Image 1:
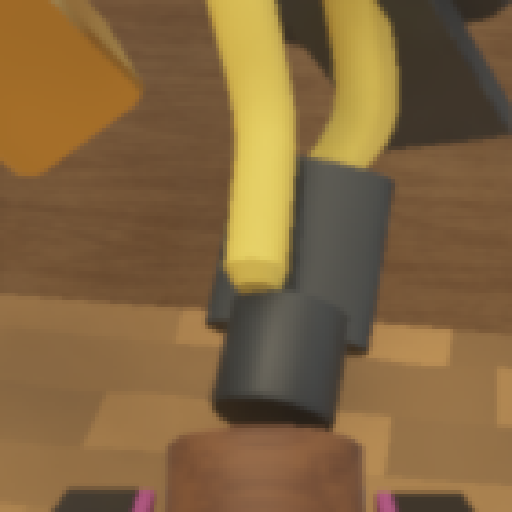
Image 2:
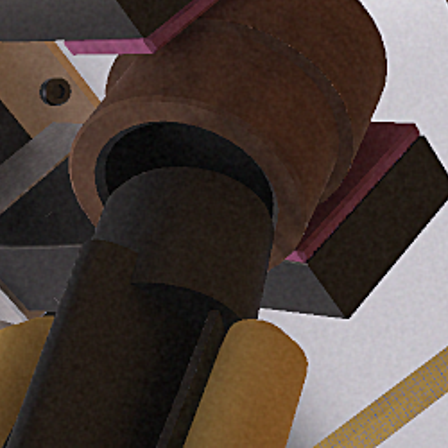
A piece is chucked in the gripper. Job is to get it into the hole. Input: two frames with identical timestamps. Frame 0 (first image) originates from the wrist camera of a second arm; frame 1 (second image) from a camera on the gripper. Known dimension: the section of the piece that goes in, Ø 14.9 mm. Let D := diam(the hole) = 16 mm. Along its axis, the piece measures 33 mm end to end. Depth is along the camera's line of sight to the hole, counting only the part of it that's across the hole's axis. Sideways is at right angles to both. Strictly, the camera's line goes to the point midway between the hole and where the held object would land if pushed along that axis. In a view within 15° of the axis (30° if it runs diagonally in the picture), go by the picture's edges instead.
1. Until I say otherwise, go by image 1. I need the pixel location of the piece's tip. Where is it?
[271, 418]
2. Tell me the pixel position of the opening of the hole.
[265, 446]
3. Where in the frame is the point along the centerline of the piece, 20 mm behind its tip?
[300, 263]
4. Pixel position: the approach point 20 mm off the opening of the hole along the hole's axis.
[267, 278]
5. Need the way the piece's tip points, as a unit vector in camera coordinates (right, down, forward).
[-0.18, 0.85, -0.50]
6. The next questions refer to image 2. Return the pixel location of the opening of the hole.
[186, 196]
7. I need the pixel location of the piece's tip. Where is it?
[191, 221]
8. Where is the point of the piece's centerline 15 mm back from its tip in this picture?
[152, 361]
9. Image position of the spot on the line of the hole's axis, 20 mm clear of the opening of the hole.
[86, 360]
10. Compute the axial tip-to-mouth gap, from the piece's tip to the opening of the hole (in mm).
3.5
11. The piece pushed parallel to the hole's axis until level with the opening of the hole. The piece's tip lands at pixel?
[205, 196]
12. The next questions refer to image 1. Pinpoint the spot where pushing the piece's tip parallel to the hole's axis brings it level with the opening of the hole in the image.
[271, 449]
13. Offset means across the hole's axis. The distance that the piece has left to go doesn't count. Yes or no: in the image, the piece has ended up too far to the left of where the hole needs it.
No
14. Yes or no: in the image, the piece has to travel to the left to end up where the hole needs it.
Yes
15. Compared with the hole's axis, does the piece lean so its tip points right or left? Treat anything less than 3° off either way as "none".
left
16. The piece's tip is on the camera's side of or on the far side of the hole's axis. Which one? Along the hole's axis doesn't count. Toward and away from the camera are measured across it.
far side
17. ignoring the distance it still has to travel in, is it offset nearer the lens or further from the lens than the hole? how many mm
further from the lens, 1.7 mm
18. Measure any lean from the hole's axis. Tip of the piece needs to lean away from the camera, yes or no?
Yes
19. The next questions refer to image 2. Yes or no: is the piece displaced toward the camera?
Yes
